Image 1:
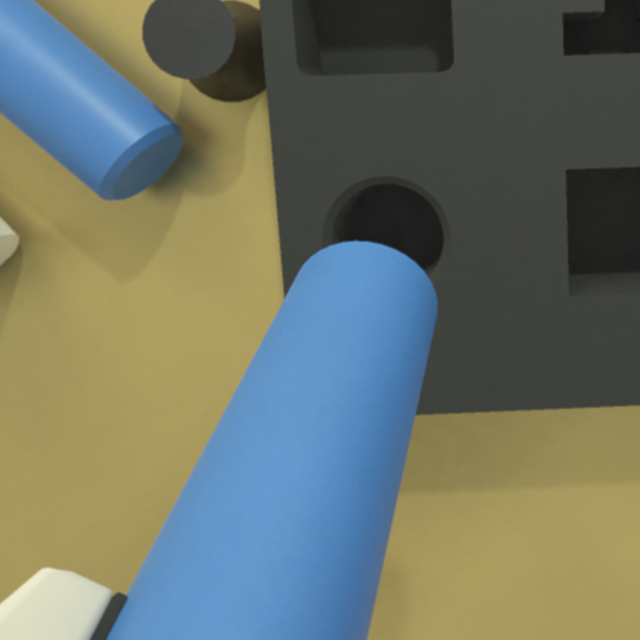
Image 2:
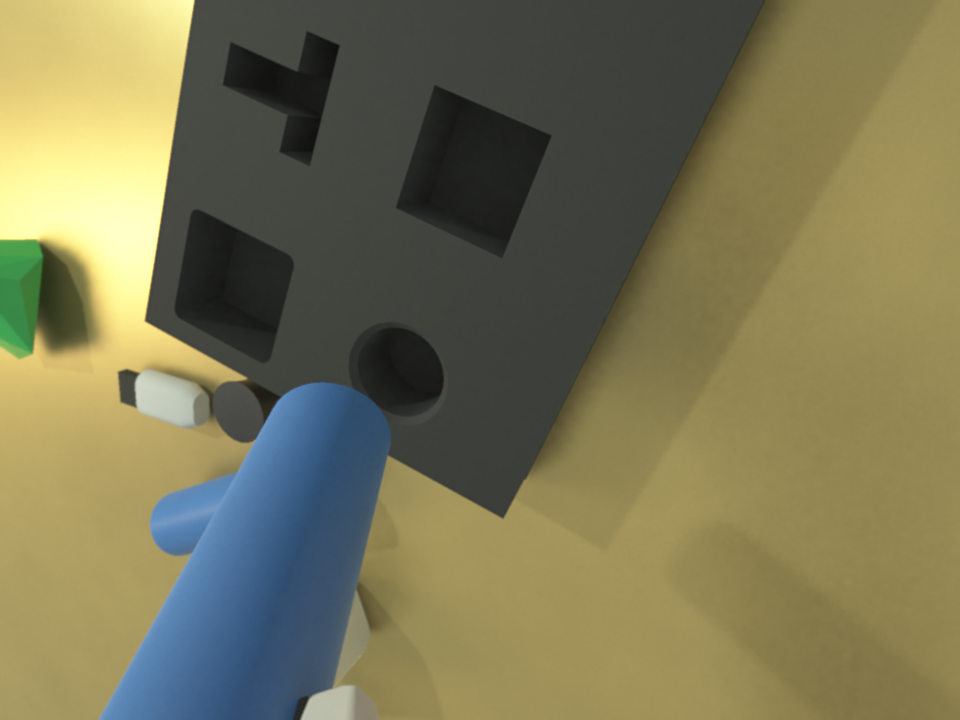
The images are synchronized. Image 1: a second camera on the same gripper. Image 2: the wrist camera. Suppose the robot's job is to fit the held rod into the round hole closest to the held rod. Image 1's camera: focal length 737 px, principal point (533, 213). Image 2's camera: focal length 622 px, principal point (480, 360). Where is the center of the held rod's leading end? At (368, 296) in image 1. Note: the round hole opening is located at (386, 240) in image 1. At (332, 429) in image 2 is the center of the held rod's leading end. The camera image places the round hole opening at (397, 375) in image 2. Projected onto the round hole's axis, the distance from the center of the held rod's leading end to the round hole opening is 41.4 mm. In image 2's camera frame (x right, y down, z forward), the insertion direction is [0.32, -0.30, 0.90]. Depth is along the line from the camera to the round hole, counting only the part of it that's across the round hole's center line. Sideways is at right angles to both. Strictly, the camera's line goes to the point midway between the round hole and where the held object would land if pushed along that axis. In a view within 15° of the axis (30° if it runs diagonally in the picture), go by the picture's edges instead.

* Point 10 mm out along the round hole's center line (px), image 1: (379, 248)
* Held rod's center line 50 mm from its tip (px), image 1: (285, 523)
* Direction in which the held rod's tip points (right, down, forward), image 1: [0.01, -0.48, 0.88]
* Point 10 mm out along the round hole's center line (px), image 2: (380, 387)
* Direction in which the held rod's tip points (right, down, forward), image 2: [0.01, -0.48, 0.88]
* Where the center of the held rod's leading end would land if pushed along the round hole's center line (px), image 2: (410, 370)
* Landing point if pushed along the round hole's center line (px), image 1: (401, 252)
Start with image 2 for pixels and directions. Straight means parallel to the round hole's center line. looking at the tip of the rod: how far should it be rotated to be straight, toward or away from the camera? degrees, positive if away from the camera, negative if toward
-7°
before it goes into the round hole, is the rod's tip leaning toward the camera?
no
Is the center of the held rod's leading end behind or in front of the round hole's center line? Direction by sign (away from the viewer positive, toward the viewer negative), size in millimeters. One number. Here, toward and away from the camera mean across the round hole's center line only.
-4.4
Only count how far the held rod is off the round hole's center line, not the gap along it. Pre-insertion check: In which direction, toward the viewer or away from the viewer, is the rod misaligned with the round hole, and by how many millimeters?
Toward the viewer, 4.4 mm
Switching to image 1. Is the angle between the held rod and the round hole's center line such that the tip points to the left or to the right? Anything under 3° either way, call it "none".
none
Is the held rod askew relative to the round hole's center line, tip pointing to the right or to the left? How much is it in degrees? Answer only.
Right, 2°
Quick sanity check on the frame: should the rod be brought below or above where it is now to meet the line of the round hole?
Above
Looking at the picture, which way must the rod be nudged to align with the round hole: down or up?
Up
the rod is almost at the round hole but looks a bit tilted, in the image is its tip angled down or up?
its tip is angled up.
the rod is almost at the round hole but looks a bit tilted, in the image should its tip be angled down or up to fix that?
its tip should be angled down.
